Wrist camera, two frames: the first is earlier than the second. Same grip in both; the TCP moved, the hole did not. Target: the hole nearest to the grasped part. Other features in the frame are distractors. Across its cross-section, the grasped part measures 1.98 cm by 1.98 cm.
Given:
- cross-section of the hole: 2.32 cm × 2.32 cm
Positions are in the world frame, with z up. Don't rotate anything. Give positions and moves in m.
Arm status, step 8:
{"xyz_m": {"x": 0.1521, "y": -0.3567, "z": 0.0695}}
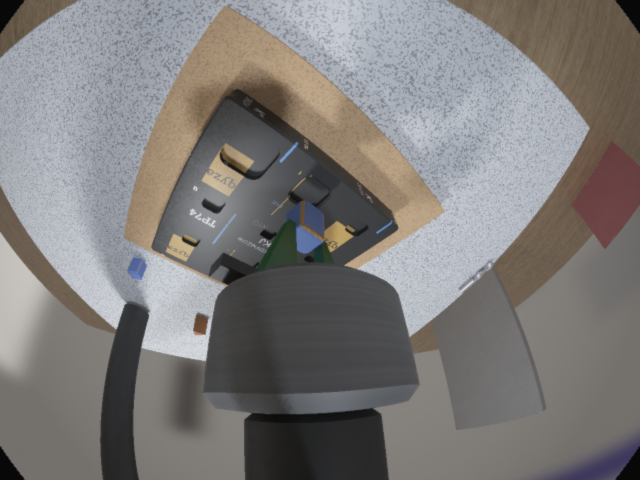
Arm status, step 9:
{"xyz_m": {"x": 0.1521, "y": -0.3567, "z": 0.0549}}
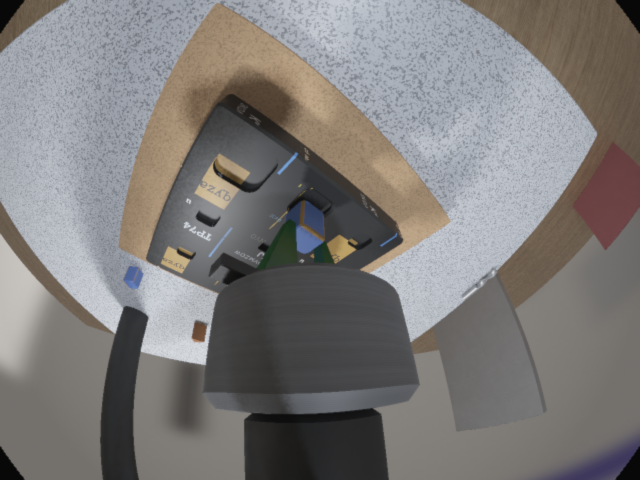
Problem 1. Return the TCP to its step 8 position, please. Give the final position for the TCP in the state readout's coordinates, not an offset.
{"x": 0.1521, "y": -0.3567, "z": 0.0695}
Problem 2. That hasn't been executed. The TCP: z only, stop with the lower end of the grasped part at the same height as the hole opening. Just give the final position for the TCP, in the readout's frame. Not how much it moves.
{"x": 0.1521, "y": -0.3567, "z": 0.0533}
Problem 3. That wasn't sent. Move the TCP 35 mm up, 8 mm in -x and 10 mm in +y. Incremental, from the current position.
{"x": -0.0080, "y": 0.0100, "z": 0.0350}
